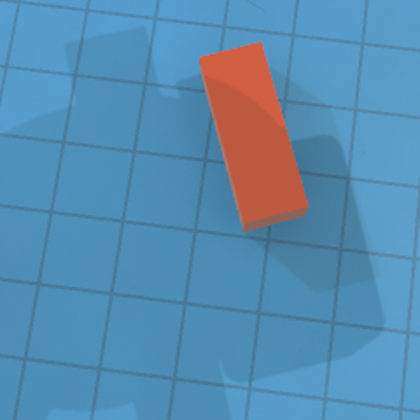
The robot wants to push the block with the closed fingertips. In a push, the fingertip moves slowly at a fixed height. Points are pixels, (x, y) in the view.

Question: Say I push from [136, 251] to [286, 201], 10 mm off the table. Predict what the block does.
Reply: It slides, and turns counterclockwise by about 30° (seen from above).
